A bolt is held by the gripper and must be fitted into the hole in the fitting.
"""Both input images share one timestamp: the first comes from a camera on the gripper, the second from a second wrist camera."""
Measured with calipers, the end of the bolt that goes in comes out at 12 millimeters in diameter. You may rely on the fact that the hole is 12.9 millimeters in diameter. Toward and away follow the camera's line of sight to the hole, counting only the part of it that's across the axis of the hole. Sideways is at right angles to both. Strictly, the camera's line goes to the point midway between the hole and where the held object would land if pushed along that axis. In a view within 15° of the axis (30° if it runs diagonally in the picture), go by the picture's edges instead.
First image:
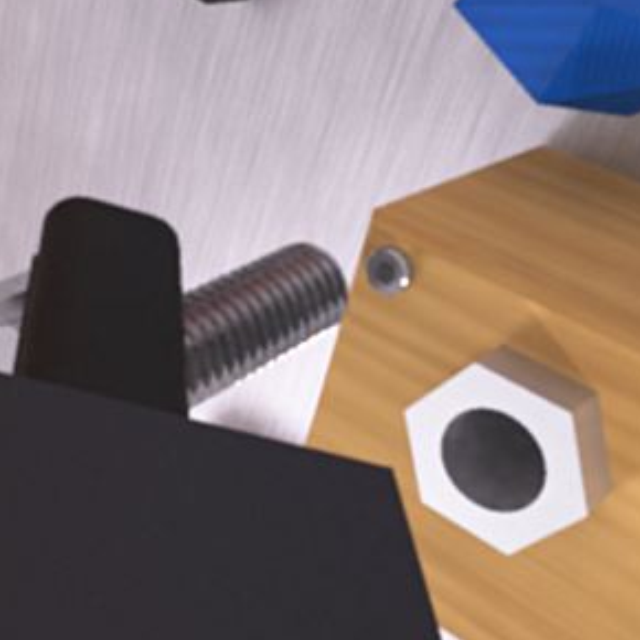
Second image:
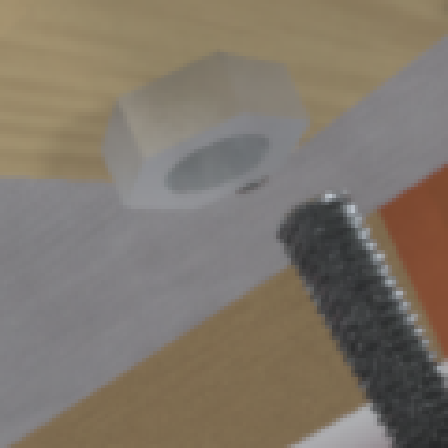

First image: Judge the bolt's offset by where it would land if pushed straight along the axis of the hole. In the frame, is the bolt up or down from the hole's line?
It's up from the line in the frame.

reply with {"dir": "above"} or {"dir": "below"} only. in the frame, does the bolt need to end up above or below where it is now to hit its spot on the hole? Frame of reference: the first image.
{"dir": "below"}

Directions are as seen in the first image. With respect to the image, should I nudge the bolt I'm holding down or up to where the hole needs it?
down

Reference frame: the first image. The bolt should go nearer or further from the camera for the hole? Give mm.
Nearer, 8.3 mm.

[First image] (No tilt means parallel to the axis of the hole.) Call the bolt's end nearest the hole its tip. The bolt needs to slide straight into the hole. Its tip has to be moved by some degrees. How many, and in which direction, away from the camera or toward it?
4 degrees, away from the camera.

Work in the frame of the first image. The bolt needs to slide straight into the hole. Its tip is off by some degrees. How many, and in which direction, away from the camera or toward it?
4 degrees, toward the camera.

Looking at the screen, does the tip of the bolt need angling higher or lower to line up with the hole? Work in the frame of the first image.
Lower

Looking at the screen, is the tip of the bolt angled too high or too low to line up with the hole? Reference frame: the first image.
Too high

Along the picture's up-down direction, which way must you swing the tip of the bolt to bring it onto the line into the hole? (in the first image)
Downward
